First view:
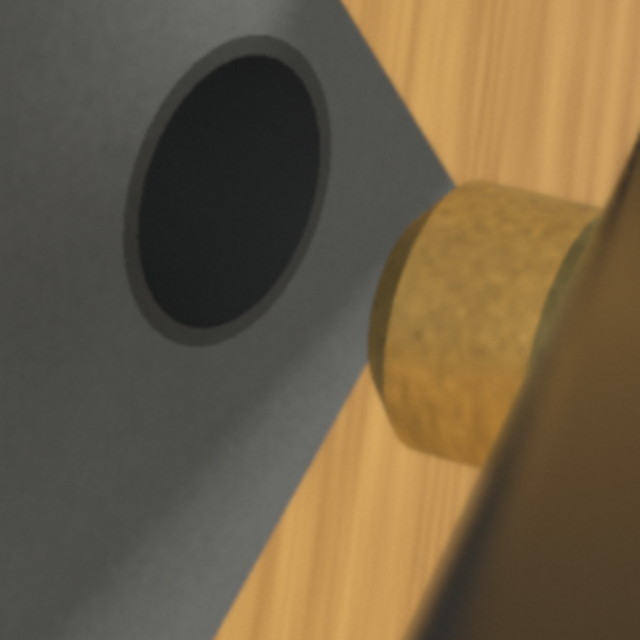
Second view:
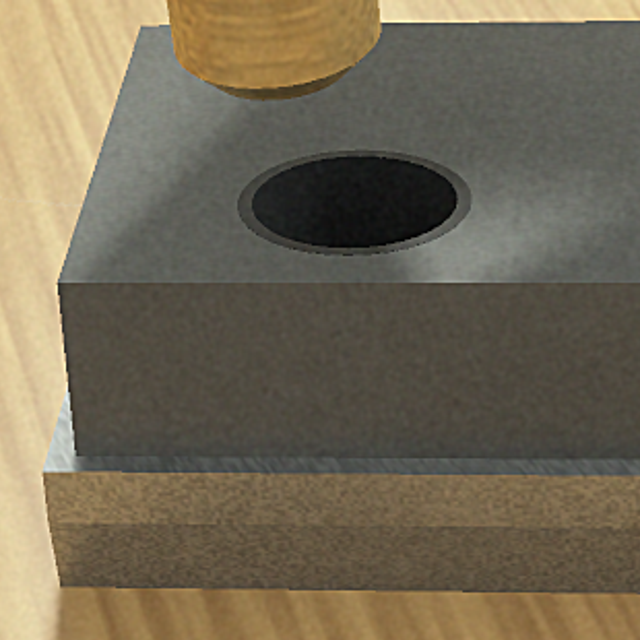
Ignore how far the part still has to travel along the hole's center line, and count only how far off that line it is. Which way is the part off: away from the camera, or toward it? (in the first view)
away
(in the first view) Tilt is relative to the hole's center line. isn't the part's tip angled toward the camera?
yes
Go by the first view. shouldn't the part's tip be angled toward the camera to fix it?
no
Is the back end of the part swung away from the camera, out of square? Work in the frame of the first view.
Yes
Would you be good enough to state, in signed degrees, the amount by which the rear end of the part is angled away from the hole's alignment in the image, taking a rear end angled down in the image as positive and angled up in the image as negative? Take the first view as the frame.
-3.9°
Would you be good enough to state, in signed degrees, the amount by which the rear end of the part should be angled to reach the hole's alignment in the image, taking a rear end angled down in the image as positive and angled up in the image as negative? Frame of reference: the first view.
+3.9°
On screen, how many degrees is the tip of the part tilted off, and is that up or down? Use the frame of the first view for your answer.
3.9°, down
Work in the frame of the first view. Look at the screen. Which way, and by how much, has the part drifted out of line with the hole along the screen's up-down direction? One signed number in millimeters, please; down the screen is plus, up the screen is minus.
+3.1 mm
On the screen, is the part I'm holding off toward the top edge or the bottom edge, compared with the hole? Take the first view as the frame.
bottom
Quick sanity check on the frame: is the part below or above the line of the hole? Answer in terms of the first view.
Below
